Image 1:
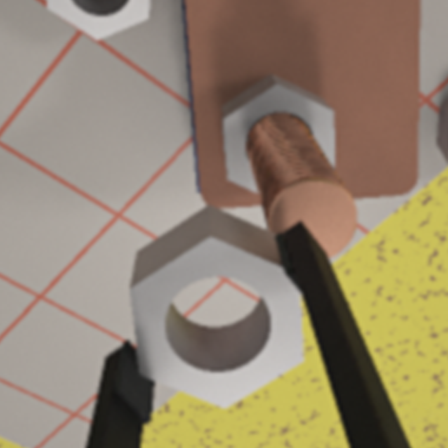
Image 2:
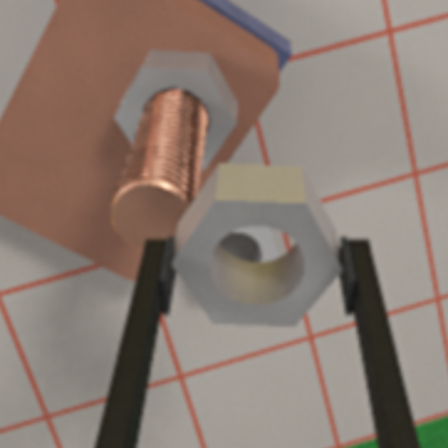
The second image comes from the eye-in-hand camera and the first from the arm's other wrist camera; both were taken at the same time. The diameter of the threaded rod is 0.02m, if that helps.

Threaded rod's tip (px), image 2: (151, 217)

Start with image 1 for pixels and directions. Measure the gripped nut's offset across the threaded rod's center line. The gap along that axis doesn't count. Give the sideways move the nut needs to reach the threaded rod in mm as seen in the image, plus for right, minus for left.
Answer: +23 mm

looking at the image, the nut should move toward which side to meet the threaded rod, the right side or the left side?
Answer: the right side
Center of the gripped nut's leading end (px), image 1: (215, 284)
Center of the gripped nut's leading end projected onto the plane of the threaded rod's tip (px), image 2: (257, 223)
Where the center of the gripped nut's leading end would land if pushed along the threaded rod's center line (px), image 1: (215, 281)
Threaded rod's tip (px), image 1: (313, 221)

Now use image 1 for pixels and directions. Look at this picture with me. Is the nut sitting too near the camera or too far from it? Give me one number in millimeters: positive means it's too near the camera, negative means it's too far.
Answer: -9 mm

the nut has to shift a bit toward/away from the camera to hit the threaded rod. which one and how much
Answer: toward, 9 mm
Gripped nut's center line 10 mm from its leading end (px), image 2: (257, 249)
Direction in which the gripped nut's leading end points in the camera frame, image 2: [0.00, -0.52, 0.85]
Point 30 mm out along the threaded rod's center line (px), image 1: (342, 289)
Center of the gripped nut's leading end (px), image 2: (257, 226)
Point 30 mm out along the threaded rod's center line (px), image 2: (132, 294)
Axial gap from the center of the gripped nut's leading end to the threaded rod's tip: 1 mm
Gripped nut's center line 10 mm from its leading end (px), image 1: (217, 307)
